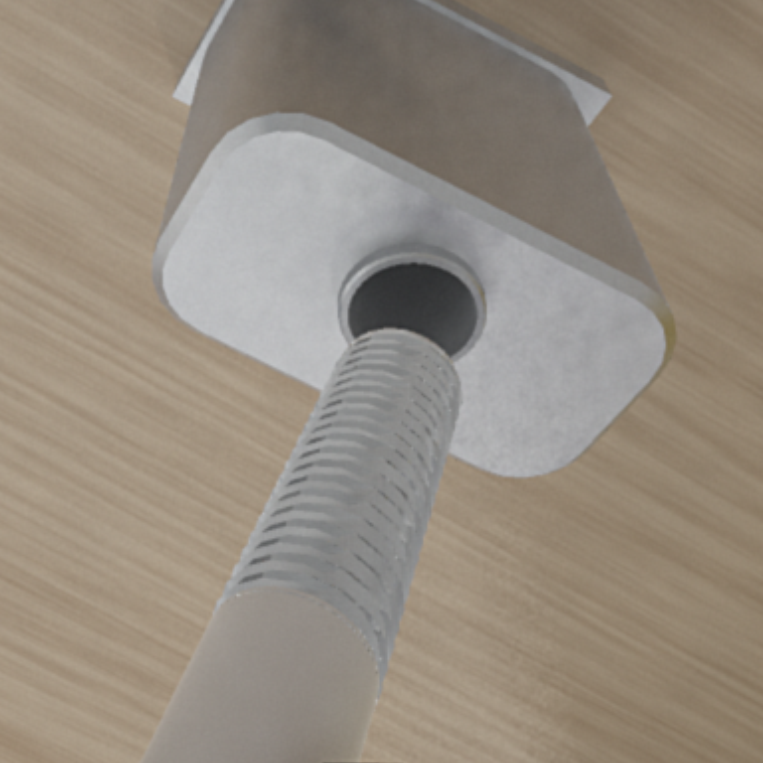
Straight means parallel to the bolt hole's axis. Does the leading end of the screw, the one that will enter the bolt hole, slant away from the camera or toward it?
away

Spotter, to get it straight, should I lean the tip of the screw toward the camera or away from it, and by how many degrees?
Toward the camera, 9°

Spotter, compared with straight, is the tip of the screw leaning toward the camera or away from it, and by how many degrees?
Away from the camera, 9°

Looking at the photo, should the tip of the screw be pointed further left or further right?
It should be pointed further left.

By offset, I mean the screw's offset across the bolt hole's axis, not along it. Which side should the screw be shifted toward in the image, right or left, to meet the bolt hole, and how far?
Right, 2.5 mm

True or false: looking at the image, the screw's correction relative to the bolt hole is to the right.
True

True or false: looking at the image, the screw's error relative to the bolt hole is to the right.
False
